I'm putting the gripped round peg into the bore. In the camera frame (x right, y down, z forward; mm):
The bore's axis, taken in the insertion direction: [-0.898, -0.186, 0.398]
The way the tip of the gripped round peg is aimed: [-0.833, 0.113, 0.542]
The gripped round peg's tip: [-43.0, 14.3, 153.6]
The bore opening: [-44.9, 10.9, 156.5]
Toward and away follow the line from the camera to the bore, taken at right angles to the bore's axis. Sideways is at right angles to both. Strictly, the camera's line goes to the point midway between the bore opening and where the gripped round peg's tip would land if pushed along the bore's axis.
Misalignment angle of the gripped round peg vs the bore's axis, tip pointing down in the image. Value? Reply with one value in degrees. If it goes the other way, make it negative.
14

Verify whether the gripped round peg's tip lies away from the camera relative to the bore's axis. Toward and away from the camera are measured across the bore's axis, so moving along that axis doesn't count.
No

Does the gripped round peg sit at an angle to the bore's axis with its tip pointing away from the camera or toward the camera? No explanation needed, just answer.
Away

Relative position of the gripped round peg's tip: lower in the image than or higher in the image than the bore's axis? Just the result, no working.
Lower
